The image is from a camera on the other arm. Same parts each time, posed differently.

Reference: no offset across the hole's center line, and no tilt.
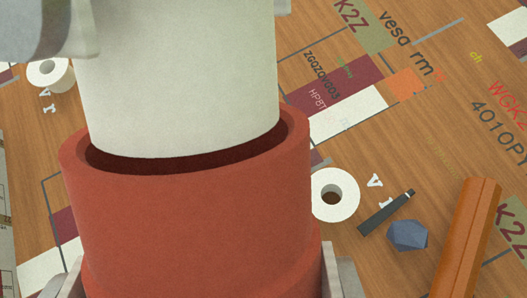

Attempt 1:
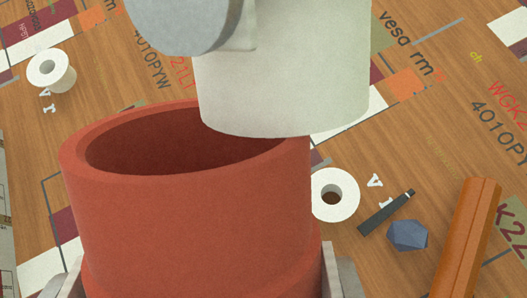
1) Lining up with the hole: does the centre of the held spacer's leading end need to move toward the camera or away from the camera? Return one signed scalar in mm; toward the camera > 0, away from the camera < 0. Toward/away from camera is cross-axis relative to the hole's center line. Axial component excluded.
7
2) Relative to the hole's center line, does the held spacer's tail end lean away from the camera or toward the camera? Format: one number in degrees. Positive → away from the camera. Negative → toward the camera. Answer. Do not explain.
-2
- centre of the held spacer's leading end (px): [283, 105]
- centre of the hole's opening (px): [189, 128]
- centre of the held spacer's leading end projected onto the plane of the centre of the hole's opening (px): [284, 109]

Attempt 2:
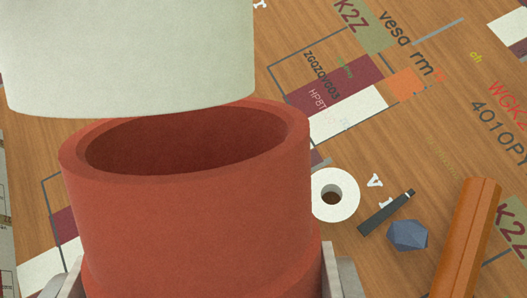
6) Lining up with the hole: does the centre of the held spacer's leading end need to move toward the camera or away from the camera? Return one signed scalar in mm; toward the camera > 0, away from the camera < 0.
-10
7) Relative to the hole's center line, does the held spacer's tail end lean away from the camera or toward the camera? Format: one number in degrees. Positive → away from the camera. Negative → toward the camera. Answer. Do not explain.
4
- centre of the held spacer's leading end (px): [141, 91]
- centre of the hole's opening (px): [189, 128]
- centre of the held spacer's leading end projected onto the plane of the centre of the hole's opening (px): [152, 155]

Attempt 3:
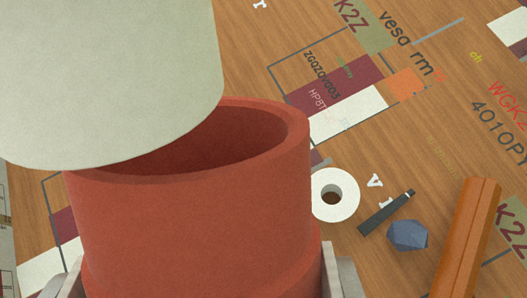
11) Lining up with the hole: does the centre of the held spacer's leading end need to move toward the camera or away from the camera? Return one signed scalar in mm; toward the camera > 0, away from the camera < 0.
-8
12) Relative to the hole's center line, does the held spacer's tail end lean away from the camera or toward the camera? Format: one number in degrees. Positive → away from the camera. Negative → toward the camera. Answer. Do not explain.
-15
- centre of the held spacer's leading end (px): [112, 96]
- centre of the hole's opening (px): [189, 128]
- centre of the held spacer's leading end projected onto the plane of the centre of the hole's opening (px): [125, 156]

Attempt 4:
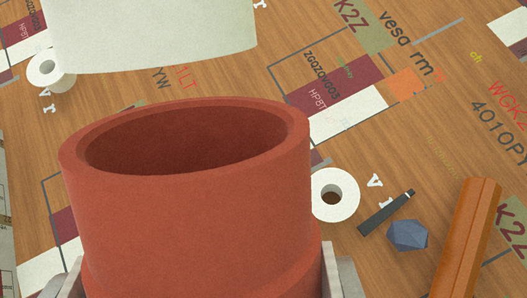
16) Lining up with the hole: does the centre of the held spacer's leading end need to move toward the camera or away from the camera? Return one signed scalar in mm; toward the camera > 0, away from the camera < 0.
2
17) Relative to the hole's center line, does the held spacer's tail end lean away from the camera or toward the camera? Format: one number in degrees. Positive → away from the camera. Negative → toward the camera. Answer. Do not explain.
3
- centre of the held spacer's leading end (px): [162, 54]
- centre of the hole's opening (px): [189, 128]
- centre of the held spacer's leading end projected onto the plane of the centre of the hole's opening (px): [174, 126]

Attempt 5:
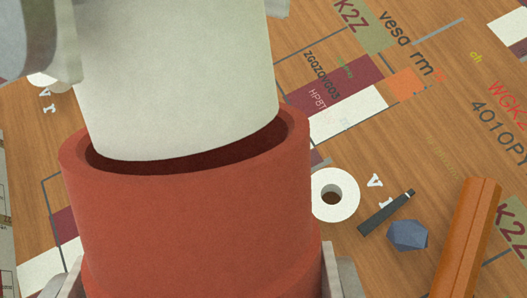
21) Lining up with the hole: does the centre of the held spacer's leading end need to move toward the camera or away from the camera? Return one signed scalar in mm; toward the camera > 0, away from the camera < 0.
0
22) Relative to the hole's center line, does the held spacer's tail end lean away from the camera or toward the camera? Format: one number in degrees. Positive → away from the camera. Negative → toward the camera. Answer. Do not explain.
0
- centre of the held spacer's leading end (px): [188, 119]
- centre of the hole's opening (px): [189, 128]
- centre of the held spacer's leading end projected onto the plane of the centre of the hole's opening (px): [189, 128]

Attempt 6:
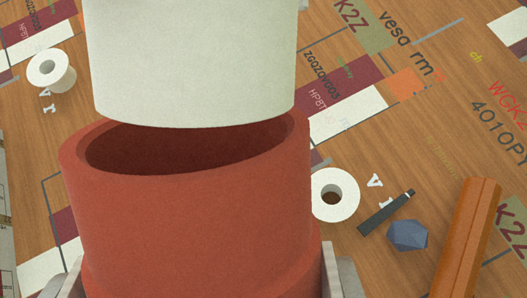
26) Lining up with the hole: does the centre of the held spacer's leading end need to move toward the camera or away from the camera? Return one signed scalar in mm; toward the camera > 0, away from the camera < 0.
-2
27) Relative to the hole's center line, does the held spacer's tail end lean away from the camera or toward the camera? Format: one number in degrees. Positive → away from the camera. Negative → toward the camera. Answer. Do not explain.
1
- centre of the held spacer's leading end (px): [198, 99]
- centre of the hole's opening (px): [189, 128]
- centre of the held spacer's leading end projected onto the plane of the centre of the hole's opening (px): [202, 130]

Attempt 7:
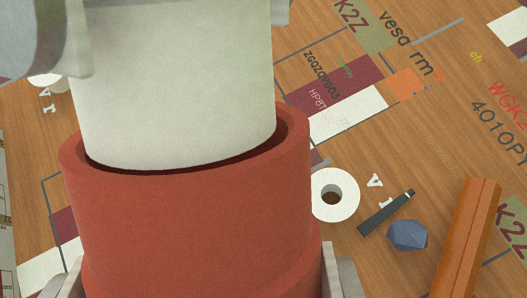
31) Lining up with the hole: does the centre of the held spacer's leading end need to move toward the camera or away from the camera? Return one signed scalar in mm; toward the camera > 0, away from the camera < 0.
-1
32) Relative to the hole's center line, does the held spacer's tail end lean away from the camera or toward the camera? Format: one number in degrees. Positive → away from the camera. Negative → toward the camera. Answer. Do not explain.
0
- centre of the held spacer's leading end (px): [184, 129]
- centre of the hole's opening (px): [189, 128]
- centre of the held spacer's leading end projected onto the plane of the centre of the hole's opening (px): [184, 130]
